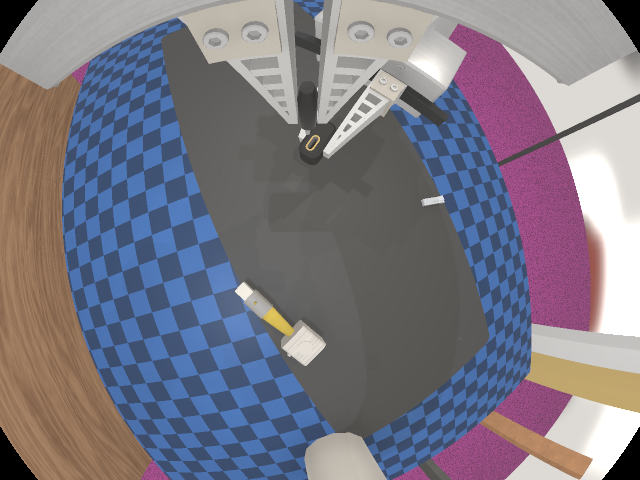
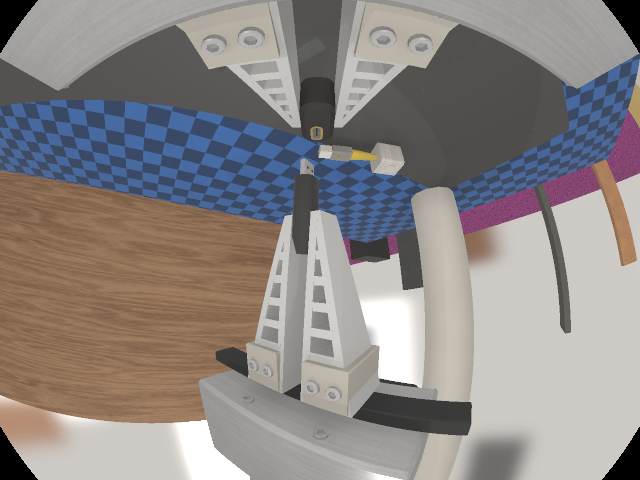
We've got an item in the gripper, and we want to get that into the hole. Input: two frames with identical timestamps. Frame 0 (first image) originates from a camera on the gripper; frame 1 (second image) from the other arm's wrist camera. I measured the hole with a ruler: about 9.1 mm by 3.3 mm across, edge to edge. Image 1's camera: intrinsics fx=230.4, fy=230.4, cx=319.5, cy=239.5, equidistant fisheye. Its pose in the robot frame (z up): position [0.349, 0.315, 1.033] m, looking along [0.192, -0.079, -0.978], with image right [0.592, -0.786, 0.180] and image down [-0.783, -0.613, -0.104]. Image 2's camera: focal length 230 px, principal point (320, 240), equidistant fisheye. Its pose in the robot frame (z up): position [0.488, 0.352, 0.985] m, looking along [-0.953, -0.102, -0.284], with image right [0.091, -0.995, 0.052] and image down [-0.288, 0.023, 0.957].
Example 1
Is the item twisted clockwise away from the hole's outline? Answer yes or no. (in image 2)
No
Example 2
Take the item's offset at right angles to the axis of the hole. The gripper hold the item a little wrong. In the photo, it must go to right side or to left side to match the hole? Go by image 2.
Right side
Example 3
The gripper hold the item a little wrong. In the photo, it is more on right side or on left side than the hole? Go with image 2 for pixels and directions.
Left side
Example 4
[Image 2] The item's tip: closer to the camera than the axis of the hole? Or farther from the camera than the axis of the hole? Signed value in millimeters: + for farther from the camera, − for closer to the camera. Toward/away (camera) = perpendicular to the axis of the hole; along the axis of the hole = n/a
-0.6
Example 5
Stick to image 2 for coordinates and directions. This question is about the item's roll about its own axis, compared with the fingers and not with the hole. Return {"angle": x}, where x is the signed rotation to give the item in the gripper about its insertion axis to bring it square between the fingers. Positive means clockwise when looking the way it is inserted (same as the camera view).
{"angle": -7}
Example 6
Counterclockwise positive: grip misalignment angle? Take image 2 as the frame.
-7°
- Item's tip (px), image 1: (308, 128)
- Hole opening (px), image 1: (312, 142)
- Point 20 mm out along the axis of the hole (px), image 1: (313, 127)
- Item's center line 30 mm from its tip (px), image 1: (307, 95)
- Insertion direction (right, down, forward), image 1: [-0.05, -0.02, 1.00]
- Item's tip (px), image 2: (307, 162)
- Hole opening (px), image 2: (316, 133)
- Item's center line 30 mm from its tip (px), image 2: (305, 237)
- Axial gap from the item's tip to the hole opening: 14.3 mm
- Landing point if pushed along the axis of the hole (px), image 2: (308, 132)
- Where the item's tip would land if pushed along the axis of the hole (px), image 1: (308, 138)
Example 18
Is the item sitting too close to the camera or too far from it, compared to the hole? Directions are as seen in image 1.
Too far
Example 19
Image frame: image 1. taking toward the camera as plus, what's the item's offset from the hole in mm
-2.5 mm
